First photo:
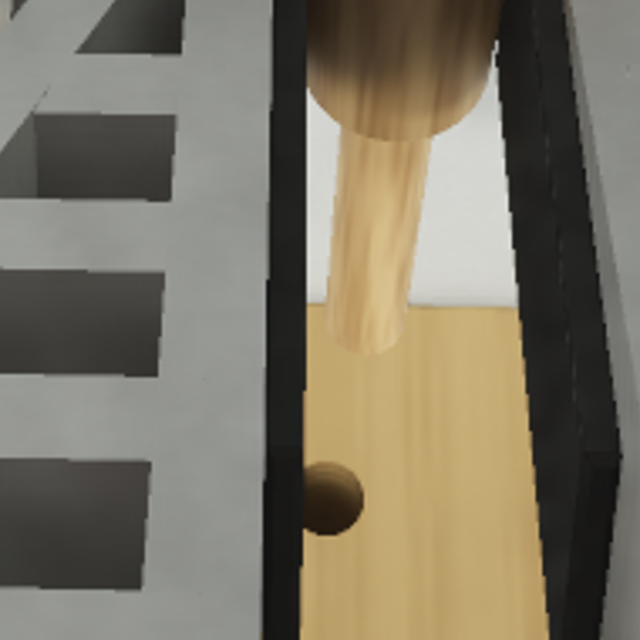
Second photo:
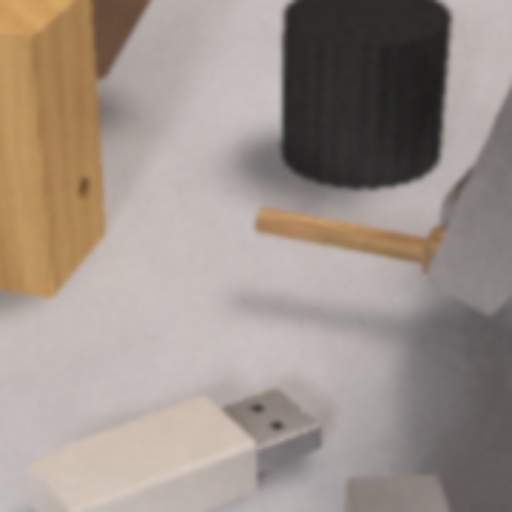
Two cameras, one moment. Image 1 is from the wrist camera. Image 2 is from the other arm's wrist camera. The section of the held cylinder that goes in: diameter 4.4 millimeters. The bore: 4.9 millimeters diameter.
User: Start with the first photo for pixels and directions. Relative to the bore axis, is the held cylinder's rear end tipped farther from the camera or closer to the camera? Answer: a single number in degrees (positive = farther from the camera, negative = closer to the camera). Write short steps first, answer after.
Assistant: Leading end at (364, 316)
30 mm back along its center line: (395, 52)
If it were straight, that would be at (391, 73)
The difference has a component of 21.1 px farther from the camera
At about 20.17 px/mm, that's 21.1 / 20.17 = 1.0 mm
Its rear end leans asin(1.0 / 30) = 2° that way, so its leading end points closer to the camera
Final answer: 2
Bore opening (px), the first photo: (326, 498)
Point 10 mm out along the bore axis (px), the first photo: (331, 449)
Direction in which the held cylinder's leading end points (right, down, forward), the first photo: [-0.01, 0.58, 0.82]
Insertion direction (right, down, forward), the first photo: [0.00, 0.55, 0.84]
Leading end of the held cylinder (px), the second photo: (258, 219)
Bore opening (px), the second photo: (84, 189)
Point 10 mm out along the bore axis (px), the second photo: (137, 197)
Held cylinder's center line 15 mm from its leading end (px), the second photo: (344, 235)
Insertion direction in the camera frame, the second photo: [-0.94, -0.19, 0.28]
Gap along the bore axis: 32.6 mm
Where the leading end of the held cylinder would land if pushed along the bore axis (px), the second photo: (81, 192)
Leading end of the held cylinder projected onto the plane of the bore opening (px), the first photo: (344, 498)
